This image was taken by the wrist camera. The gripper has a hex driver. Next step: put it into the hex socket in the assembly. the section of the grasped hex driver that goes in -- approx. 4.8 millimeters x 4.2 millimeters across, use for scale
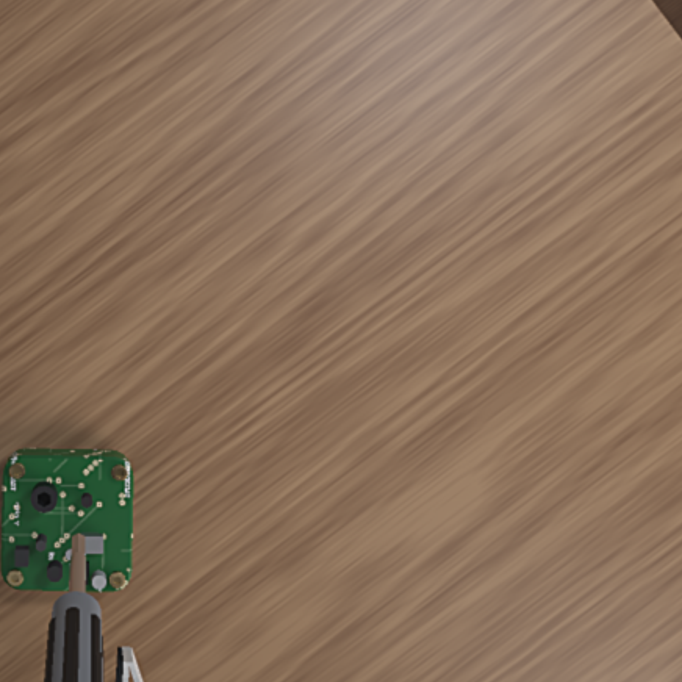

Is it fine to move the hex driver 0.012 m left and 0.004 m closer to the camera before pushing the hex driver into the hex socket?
Not yet. Tilt the hex driver's tail end 15 deg closer to the camera, pivoting on its tip. Then make that move, and guide it straight in.
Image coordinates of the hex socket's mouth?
(44, 499)
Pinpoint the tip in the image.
(78, 539)
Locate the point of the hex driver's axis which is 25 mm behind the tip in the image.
(77, 591)
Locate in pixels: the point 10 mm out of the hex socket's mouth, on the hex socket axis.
(43, 508)
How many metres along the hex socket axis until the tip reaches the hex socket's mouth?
0.027 m
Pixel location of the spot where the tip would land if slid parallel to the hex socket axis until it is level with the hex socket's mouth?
(77, 512)
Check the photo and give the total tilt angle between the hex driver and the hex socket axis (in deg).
15
